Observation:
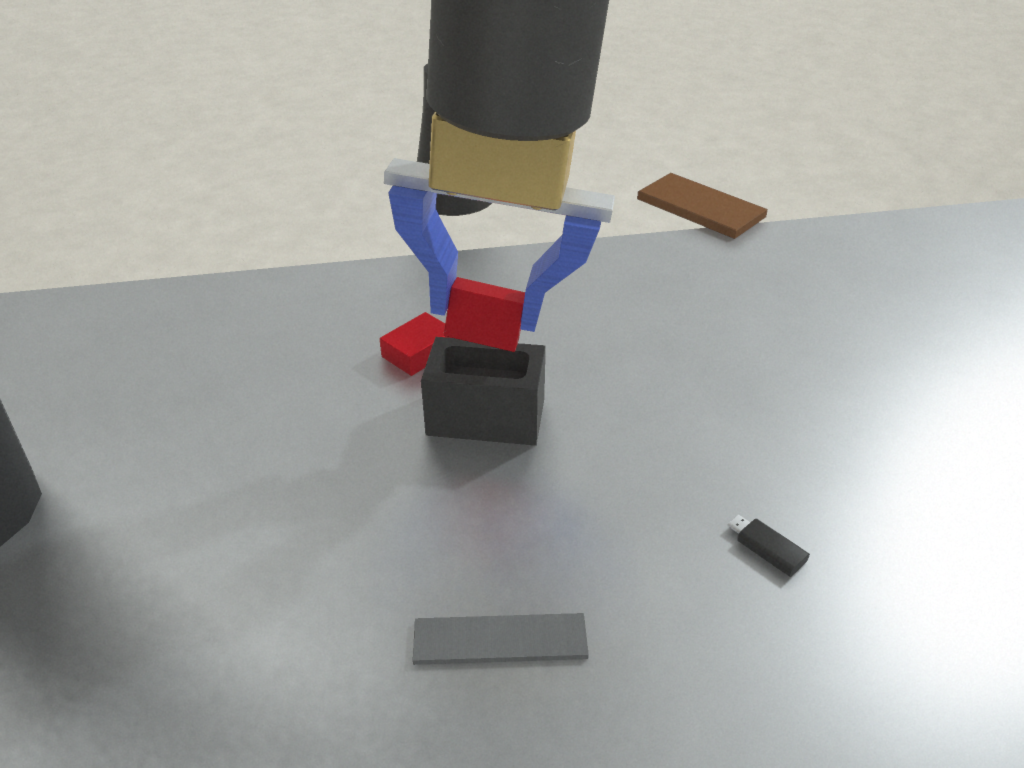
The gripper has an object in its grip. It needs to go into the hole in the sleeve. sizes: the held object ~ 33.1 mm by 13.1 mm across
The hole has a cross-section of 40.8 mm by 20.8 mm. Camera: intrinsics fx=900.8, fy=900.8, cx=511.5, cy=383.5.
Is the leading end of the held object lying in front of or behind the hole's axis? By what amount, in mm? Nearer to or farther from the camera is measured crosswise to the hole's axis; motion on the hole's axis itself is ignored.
2.4 mm in front

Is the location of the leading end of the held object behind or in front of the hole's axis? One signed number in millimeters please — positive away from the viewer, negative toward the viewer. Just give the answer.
-2.4

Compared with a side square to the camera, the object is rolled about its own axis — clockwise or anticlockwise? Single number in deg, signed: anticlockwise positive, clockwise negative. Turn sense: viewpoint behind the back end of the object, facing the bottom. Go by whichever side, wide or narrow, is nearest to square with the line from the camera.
-6

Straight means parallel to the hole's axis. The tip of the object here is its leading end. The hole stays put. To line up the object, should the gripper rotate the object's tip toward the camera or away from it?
Rotate the tip 9° away from the camera.

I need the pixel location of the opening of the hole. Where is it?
(484, 362)

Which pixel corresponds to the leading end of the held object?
(481, 338)

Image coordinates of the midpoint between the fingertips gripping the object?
(486, 309)

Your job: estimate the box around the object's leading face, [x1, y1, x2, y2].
[443, 324, 518, 352]

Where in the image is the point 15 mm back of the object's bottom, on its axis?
(486, 308)

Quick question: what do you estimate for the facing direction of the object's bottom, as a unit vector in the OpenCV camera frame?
[-0.18, 0.85, 0.49]

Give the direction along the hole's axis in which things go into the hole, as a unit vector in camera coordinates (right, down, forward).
[0.00, 0.77, 0.64]

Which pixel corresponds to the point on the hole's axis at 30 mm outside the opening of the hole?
(483, 308)

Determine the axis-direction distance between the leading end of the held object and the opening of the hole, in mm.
15.7

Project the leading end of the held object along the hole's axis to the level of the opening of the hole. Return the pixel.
(482, 365)
